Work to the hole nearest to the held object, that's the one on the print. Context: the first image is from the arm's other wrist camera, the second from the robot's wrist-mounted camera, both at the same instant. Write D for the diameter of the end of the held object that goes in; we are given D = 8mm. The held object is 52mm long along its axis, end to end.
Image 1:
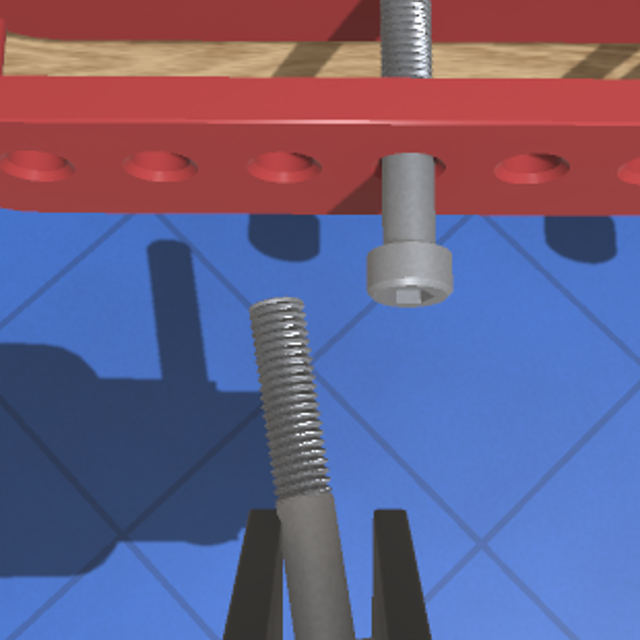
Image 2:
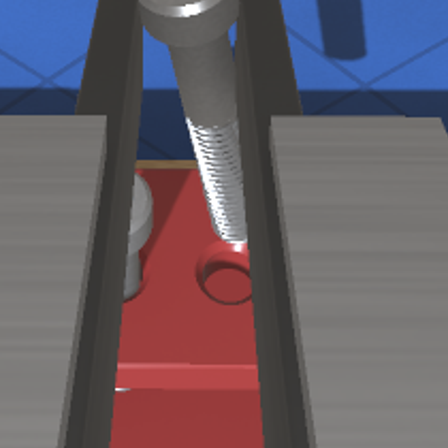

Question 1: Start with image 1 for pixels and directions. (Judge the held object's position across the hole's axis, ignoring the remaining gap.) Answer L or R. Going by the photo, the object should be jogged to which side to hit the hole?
R

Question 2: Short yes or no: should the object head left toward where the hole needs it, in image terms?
No

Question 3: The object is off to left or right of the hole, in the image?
Left

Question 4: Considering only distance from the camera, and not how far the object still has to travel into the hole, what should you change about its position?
Move it farther from the camera

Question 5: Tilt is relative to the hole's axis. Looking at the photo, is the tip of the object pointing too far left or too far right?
It's pointing too far left.

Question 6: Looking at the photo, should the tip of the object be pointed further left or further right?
It should be pointed further right.
